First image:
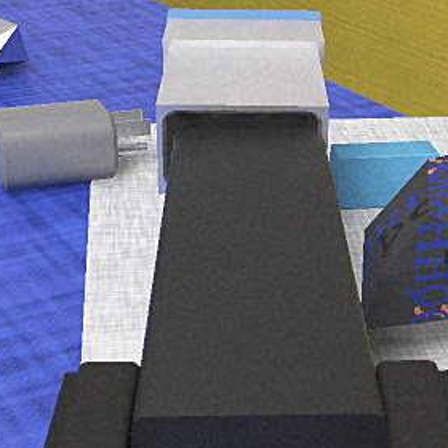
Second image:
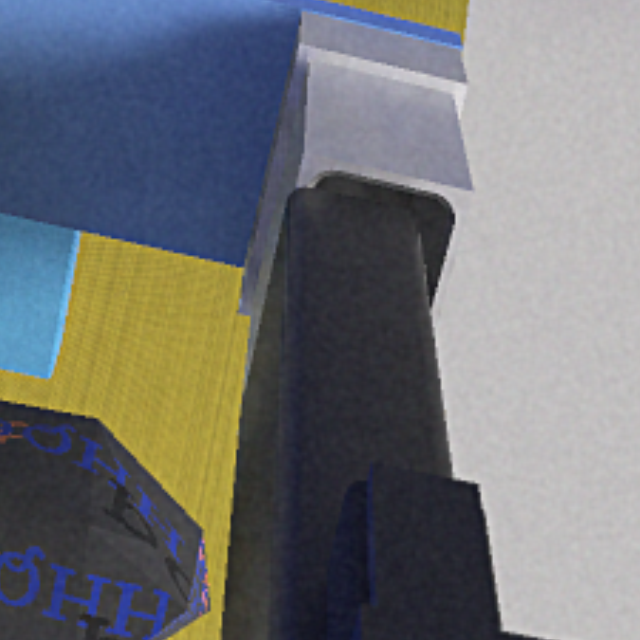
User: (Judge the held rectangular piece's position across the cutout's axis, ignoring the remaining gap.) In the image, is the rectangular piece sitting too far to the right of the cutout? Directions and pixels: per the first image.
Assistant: Yes

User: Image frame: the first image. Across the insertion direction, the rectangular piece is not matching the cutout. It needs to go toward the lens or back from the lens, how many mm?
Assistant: Toward the lens, 3.3 mm.

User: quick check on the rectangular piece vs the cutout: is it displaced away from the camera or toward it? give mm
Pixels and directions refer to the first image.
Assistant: away from the camera, 3.3 mm
